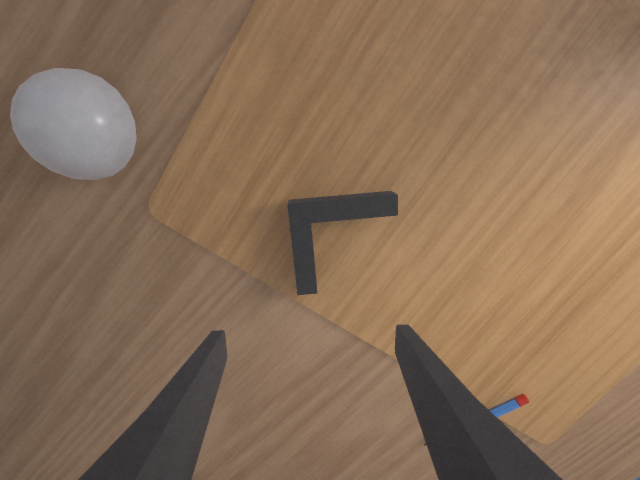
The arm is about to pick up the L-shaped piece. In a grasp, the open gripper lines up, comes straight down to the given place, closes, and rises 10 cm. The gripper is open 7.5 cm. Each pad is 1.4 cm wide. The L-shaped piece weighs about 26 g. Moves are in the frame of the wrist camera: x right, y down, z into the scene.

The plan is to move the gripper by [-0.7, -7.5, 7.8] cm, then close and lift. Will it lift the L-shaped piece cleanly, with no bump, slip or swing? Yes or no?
No

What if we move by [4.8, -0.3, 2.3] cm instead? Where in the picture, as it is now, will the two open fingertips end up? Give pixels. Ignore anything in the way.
[333, 322] and [477, 317]

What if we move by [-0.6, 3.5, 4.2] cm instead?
[237, 381] and [368, 376]

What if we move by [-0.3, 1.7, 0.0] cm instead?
[220, 382] and [389, 375]

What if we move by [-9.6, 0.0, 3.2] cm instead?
[64, 324] and [205, 319]

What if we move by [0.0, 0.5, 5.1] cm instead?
[251, 324] and [375, 320]

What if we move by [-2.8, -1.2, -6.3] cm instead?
[34, 377] and [341, 366]

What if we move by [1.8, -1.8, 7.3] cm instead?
[284, 281] and [396, 278]
